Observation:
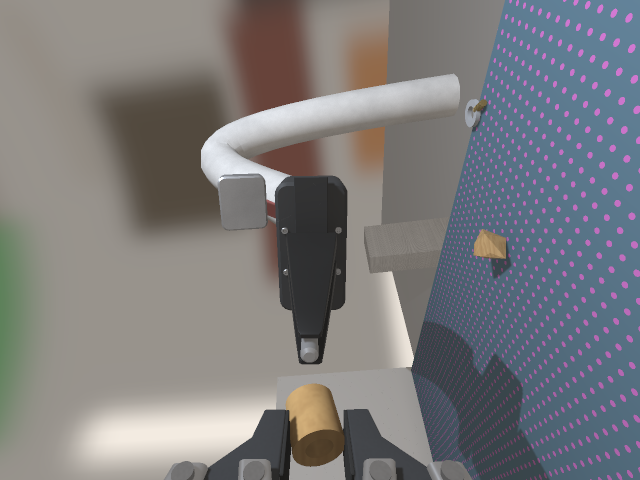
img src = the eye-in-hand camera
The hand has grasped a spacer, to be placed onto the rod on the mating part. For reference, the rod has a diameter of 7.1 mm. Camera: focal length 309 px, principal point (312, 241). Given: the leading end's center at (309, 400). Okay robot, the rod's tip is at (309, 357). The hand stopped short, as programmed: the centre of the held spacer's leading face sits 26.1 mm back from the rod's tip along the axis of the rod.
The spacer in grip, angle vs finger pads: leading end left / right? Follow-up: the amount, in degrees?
Left, 11 degrees
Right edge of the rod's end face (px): (315, 357)
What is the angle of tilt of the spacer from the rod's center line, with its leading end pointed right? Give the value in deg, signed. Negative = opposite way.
-12
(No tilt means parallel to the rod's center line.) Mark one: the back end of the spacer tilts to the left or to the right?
right
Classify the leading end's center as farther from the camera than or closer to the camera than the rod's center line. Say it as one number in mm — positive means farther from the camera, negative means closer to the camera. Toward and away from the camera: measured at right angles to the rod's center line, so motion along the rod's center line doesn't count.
-5
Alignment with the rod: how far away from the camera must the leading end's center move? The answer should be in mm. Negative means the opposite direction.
5
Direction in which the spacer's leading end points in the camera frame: [-0.20, -0.39, 0.90]
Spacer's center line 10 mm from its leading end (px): (315, 431)
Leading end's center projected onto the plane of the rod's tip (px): (310, 346)
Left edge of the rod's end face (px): (303, 357)
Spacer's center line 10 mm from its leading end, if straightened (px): (308, 429)
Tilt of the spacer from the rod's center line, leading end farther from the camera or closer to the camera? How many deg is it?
Closer, 6 degrees
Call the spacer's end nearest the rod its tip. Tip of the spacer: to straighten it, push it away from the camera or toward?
Away
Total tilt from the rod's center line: 13 degrees
